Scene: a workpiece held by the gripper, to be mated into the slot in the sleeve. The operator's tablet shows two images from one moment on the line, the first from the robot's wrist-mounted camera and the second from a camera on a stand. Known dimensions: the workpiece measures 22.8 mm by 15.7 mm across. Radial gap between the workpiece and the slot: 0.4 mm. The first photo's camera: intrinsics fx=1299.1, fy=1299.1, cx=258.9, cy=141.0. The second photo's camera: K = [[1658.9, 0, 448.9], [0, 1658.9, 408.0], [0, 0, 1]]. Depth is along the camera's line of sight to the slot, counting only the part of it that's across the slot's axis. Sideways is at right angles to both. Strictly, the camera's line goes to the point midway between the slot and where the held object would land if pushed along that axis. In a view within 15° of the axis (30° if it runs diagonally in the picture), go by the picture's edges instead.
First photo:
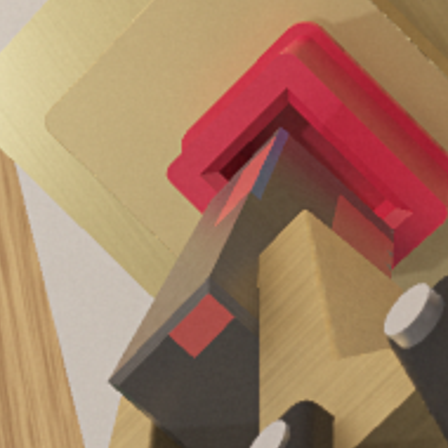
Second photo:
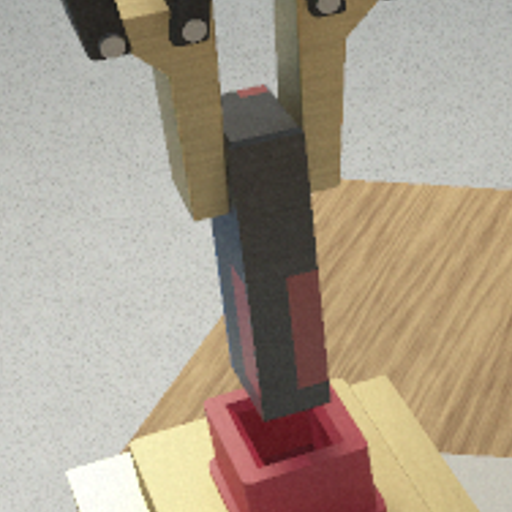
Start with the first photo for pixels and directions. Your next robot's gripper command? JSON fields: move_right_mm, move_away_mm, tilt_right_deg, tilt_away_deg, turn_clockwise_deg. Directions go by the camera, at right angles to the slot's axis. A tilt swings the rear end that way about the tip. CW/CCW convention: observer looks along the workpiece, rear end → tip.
{"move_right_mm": -1.2, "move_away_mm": 0.3, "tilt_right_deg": -3, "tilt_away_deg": 2, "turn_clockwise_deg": 2}
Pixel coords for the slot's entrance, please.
(304, 193)
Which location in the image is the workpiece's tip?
(302, 213)
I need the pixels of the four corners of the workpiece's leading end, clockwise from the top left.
(282, 134), (385, 228), (322, 290), (221, 198)
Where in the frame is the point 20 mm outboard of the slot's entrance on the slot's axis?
(283, 231)
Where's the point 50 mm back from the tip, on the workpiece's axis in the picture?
(262, 340)
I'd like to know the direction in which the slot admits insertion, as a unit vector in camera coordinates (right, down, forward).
[0.18, -0.23, 0.96]
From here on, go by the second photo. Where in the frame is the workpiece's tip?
(280, 387)
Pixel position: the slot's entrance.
(283, 422)
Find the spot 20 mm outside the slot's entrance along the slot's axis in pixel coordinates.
(269, 350)
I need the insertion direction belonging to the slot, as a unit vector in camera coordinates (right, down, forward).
[0.09, 0.81, 0.58]
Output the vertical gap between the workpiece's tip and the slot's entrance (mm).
10.2 mm
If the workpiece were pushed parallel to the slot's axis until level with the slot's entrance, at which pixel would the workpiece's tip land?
(287, 424)
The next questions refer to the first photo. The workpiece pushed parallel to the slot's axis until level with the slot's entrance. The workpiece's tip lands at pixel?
(312, 195)
